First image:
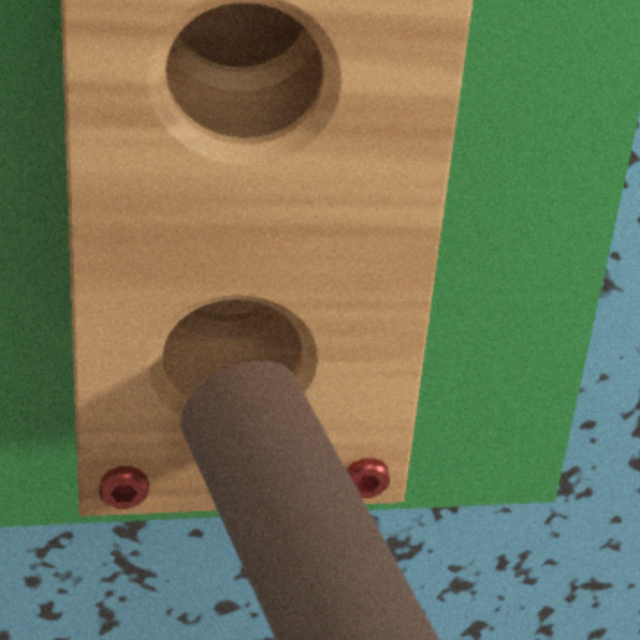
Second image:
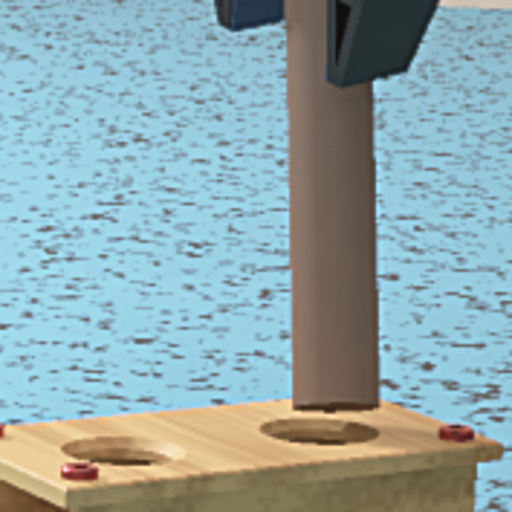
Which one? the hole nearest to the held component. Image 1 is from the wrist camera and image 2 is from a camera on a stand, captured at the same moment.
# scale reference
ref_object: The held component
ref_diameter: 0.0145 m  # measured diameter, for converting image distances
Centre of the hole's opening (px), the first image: [234, 363]
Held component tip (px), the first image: [240, 406]
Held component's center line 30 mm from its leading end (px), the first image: [339, 605]
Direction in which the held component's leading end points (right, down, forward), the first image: [-0.48, -0.61, 0.63]
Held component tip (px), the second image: [336, 407]
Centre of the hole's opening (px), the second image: [319, 431]
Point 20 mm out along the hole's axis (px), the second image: [324, 310]
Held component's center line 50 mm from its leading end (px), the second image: [330, 108]
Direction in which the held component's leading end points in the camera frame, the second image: [0.02, 0.99, -0.17]
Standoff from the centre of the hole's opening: 3 mm
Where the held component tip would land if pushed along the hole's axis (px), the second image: [335, 428]
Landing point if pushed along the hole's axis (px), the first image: [239, 388]
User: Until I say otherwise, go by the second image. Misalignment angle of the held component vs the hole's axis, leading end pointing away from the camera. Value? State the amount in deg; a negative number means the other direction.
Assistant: -19
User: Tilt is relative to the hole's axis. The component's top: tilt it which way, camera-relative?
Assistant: Toward the camera.
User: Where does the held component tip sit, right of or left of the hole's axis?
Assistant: Right
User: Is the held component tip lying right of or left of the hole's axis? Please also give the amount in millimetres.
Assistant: Right, 3 mm
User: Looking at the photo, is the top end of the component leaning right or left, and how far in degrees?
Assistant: Left, 4°
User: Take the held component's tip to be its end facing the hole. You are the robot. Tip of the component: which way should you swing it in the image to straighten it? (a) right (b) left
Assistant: b
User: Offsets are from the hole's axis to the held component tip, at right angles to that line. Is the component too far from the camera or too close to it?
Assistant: Too far from the camera, by 3 mm.
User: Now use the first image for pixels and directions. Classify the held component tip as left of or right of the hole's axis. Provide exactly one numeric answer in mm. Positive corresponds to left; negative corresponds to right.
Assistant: 0
